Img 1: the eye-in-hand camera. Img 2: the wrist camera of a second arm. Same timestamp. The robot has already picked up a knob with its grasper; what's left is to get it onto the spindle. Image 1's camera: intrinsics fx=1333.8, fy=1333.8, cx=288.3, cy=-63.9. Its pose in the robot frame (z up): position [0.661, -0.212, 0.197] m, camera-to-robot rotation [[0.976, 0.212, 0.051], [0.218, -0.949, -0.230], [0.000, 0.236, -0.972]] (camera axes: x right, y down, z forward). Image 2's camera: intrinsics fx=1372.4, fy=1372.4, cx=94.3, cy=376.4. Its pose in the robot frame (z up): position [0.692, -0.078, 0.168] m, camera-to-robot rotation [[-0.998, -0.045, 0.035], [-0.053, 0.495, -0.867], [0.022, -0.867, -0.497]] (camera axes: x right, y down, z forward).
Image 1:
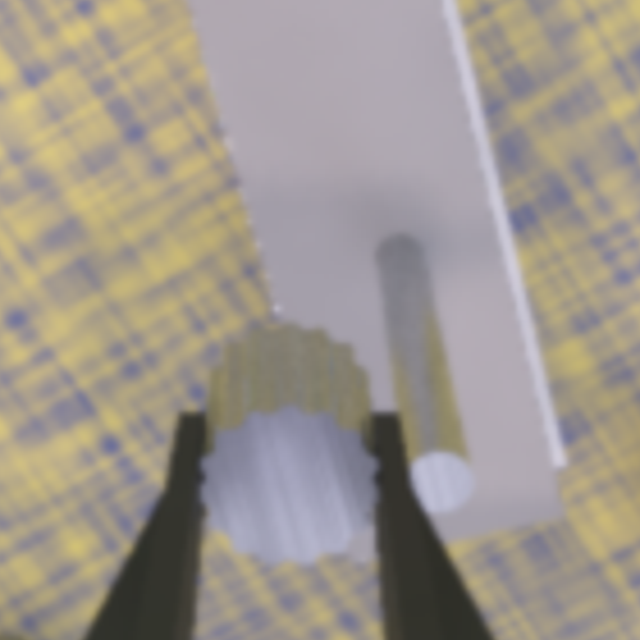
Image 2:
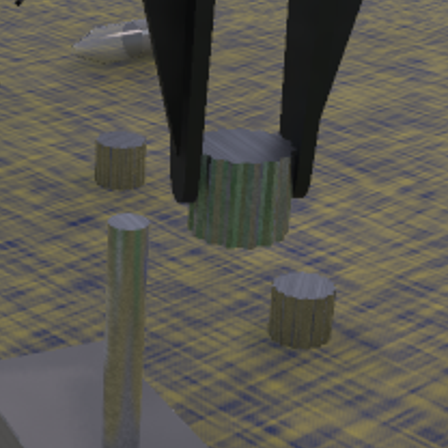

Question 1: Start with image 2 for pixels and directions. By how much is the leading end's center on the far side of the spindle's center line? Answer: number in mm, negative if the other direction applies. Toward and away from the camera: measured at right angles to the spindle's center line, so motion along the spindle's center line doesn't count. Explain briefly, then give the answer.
Image 2: leading end at (237, 228), spindle at (128, 221)
Image 1: leading end at (289, 395), spindle at (439, 482)
Let g be the gap along the axis, d the offset away from image 2's camera, and s the offset to the right in image 2
s ≈ 18.2 mm
In image 2 it looks -0.5 mm out along the axis: 0.92 g + 0.4 d - 0.02 s = -0.5
In image 1 it looks -10.0 mm out along the axis: 0.59 g + 0.74 d - 0.33 s = -10.0
Solving: g = 3.4 mm, d = -8.1 mm
Answer: -8.1

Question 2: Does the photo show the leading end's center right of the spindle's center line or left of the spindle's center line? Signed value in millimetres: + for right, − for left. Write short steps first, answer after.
Leading end at (237, 228), spindle at (128, 221)
Gap along the axis ≈ 3.2 mm
Pushed straight on, it lands at (236, 246)
Its miss has a component of 108.6 px right
Scale that way ≈ 5.97 px/mm
Offset = 108.6 / 5.97 = 18.2 mm
Answer: +18.2

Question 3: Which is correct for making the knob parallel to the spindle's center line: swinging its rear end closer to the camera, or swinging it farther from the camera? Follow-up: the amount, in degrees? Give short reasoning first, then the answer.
If it were straight, the knob would be seen about 67° from end-on
It's seen about 67° from end-on
Its rear end leans 67 - 67 = 0°
Answer: 0 degrees

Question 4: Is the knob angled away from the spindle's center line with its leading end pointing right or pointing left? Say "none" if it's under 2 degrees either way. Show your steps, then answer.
Leading end at (237, 228)
10 mm back along its center line: (242, 171)
If it were straight, that would be at (242, 171)
The difference has a component of 0.1 px left
At about 6.28 px/mm, that's 0.1 / 6.28 = 0.0 mm
Its rear end leans asin(0.0 / 10) = 0° that way
Answer: none
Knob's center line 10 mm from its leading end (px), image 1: (289, 457)
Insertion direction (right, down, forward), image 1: [0.00, -0.24, 0.97]
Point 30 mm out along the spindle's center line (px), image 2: (135, 48)
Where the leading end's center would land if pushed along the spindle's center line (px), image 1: (289, 377)
